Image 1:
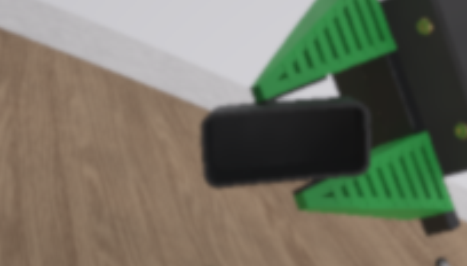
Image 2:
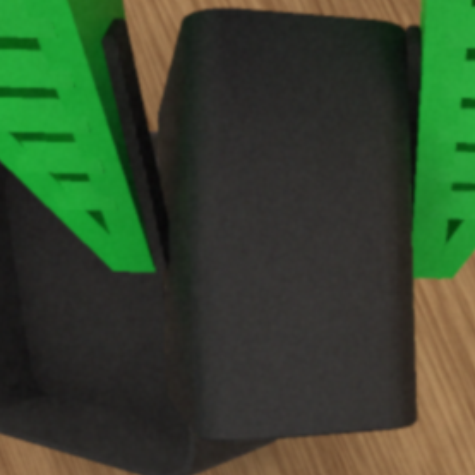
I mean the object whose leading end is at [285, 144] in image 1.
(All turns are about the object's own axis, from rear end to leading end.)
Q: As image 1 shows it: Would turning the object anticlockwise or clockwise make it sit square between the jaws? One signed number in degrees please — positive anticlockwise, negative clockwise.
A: 19
